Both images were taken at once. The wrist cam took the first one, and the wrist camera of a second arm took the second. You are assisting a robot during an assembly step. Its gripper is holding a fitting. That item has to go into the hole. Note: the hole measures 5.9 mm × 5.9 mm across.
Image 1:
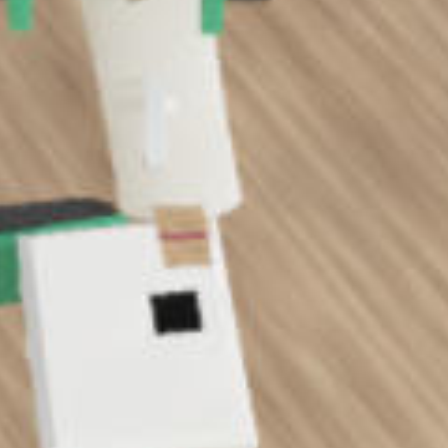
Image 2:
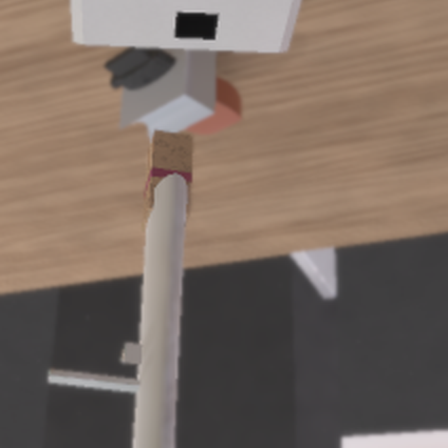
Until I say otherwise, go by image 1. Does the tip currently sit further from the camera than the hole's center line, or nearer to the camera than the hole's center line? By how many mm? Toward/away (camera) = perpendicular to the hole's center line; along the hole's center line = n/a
4 mm nearer

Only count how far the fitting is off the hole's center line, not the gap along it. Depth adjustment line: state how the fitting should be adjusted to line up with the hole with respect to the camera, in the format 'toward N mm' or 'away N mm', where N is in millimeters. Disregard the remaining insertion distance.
away 4 mm

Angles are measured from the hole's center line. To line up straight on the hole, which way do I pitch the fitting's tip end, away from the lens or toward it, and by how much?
Toward the lens, 4°

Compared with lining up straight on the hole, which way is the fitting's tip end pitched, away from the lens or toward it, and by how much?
Away from the lens, 4°

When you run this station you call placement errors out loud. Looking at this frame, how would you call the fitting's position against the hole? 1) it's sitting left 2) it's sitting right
2

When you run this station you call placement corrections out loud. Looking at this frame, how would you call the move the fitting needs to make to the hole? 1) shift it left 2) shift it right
1

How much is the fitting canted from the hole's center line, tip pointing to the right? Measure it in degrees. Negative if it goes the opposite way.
7

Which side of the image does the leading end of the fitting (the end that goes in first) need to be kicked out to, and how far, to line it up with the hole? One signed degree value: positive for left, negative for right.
7°

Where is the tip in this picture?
[188, 247]

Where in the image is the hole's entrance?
[176, 312]

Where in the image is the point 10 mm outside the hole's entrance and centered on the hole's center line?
[179, 269]

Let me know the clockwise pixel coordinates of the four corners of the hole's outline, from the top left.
[149, 294], [196, 289], [203, 330], [155, 335]

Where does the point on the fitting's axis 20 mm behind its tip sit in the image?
[171, 150]

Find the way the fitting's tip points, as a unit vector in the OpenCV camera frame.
[0.14, 0.42, 0.90]

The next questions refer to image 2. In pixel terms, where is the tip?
[170, 144]

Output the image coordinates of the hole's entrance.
[196, 26]

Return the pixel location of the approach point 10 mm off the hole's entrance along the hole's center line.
[196, 82]

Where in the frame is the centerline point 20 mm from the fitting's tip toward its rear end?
[163, 270]

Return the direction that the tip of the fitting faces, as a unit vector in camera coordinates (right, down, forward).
[0.03, -0.80, 0.60]

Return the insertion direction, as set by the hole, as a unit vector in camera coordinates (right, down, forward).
[0.00, -0.88, 0.48]

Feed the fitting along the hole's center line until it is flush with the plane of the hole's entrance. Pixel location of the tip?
[171, 25]

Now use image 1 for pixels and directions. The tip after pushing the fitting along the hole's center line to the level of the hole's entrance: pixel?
[180, 337]

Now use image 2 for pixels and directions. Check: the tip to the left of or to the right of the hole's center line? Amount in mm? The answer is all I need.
4 mm left

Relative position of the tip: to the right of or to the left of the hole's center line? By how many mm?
4 mm left
